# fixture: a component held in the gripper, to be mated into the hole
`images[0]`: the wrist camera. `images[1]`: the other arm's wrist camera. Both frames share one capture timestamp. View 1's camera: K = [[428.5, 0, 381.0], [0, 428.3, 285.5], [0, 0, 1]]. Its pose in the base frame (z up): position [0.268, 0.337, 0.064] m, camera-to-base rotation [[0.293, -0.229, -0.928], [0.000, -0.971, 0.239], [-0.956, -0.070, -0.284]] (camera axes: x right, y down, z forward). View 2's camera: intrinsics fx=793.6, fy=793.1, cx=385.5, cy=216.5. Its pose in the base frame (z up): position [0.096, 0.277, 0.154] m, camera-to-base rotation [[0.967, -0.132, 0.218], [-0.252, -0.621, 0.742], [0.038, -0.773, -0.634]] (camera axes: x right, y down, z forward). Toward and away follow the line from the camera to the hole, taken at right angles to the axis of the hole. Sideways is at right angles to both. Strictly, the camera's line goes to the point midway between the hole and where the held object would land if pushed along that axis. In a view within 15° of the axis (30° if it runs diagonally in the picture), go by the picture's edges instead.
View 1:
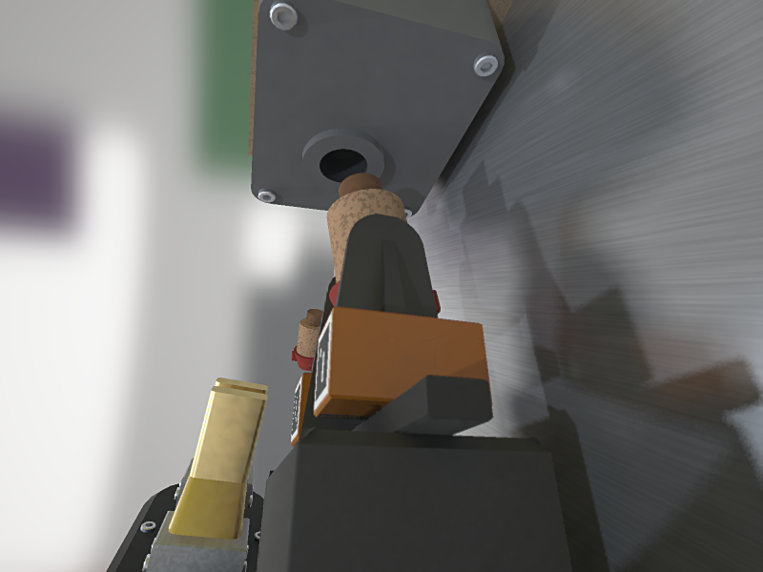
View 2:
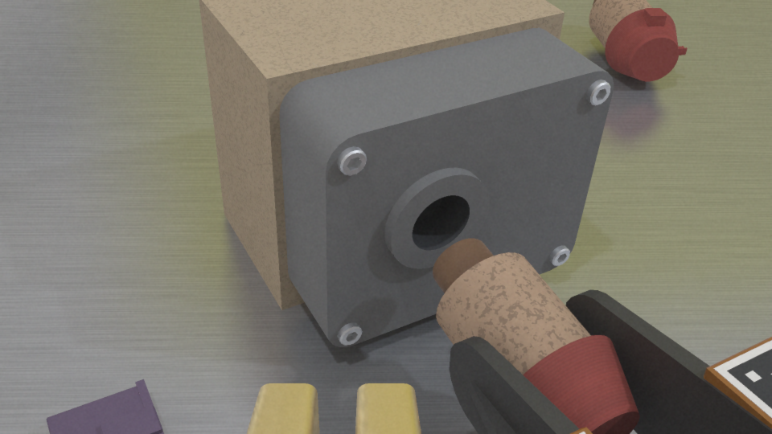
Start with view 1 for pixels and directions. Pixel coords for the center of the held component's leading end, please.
[360, 187]
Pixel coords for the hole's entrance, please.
[343, 166]
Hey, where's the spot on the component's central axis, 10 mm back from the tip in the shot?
[365, 213]
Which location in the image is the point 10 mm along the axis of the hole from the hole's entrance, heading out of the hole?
[344, 191]
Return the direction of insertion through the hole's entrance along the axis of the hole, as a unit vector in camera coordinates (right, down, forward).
[-0.07, -0.89, 0.45]
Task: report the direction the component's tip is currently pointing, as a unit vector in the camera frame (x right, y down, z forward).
[-0.18, -0.89, 0.42]
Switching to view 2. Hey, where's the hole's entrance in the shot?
[441, 223]
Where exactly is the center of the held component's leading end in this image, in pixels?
[457, 259]
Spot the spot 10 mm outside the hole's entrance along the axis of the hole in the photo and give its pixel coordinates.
[465, 249]
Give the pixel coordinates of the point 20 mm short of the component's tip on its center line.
[508, 325]
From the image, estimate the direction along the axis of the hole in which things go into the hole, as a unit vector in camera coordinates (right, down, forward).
[-0.48, -0.57, 0.67]
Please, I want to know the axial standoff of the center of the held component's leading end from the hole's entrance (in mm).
7.6
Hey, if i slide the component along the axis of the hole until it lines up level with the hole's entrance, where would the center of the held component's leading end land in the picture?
[440, 239]
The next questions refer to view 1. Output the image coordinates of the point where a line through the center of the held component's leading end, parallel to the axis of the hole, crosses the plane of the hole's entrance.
[359, 168]
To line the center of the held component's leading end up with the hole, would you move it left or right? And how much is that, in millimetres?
4.9 mm left
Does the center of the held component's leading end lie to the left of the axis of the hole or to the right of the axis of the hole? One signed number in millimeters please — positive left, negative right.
-4.9
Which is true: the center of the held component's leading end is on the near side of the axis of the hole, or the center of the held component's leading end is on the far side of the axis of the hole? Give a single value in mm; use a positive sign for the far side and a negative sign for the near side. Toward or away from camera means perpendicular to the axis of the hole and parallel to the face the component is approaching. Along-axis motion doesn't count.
1.2
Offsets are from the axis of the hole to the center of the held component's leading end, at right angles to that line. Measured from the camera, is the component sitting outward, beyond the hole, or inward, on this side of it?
Outward
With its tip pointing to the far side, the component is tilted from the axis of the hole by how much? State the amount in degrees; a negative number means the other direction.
-1
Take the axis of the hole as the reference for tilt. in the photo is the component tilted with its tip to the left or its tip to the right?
left
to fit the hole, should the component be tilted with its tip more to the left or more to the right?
right
